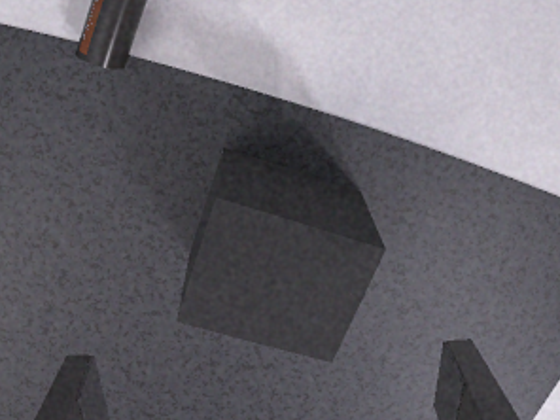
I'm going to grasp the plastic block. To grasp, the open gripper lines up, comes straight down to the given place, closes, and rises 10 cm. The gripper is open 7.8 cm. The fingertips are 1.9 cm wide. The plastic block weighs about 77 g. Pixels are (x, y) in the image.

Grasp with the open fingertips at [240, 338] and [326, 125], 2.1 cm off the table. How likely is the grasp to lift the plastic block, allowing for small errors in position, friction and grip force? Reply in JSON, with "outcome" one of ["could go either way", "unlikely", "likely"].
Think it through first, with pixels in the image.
Way in: clear.
The fingers overlap it by 2.3 cm from their tips.
Width at the pads: 4.0 cm
Once gripped, the pads press on it head-on.
Weight: about 77 g
Center of mass: [275, 251], 0.1 cm horizontally from the middle of where it's gripped
The pads can hold that.
Answer: {"outcome": "likely"}
